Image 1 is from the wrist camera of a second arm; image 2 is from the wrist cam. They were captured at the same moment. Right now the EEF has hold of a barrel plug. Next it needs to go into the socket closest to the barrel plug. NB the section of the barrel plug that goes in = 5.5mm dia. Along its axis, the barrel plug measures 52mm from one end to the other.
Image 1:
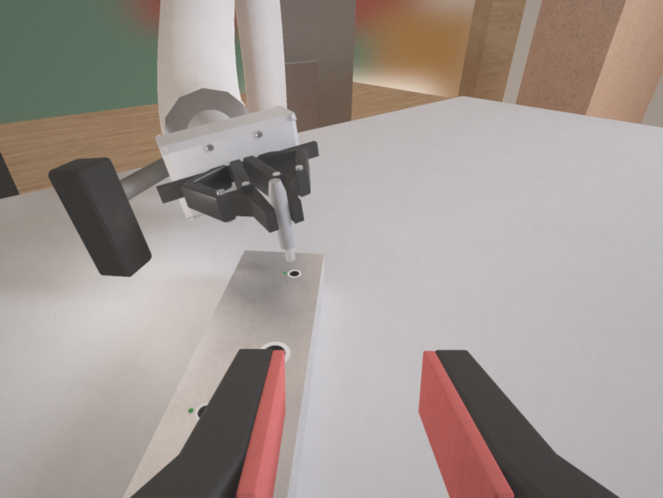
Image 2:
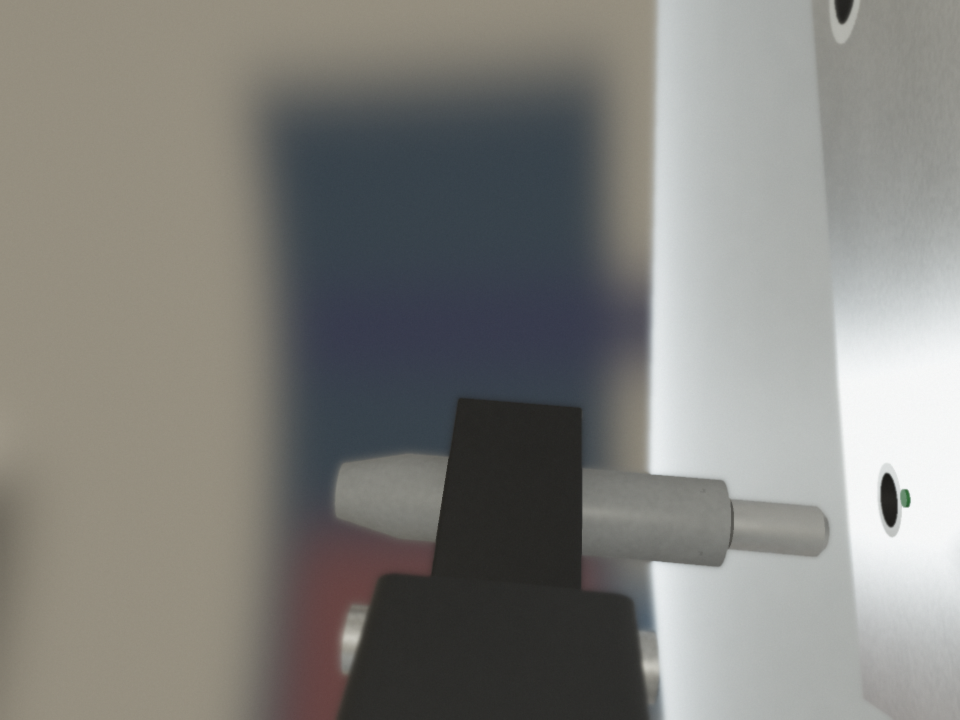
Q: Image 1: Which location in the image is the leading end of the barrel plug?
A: (291,259)

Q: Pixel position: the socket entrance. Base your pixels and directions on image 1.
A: (294,273)

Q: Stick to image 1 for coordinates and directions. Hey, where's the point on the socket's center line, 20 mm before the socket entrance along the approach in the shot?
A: (293,245)

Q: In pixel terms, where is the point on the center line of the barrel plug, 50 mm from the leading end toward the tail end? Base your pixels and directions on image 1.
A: (275,184)

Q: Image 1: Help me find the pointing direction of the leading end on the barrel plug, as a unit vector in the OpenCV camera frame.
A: [0.11, 0.81, 0.58]

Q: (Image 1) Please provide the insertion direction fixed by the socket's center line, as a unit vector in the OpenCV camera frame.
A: [-0.01, 0.85, 0.52]

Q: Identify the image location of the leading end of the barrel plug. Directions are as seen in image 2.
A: (823,532)

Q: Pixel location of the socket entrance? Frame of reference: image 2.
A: (889,499)

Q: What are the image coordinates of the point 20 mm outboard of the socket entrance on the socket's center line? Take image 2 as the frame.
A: (701,499)

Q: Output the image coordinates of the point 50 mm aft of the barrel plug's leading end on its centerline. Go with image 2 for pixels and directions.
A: (361,492)

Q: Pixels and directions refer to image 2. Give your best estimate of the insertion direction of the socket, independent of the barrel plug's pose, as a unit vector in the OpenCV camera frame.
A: [0.99, -0.02, -0.14]

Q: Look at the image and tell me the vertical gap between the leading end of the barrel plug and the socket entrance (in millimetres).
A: 8 mm

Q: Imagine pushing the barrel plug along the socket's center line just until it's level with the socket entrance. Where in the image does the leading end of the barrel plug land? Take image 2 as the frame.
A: (898,532)

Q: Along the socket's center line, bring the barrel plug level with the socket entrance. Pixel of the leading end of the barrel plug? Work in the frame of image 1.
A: (291,270)

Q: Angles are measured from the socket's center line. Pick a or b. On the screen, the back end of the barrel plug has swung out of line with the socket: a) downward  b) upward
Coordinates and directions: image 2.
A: b

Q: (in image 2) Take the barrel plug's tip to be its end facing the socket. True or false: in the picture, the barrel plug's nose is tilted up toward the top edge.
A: False

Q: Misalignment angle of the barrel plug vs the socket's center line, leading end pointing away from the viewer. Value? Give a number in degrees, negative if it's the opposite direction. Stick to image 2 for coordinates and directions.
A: +6

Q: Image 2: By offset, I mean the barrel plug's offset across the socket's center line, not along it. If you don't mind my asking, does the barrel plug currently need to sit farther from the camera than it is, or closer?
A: farther

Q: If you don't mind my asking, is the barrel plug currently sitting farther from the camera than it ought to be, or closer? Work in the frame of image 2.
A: closer

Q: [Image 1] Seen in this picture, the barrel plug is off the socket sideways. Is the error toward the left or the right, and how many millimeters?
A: Toward the left, 2 mm

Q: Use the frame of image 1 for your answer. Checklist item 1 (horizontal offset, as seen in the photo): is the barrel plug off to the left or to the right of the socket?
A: Left

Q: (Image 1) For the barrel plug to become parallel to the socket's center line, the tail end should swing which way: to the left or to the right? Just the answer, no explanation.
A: Right
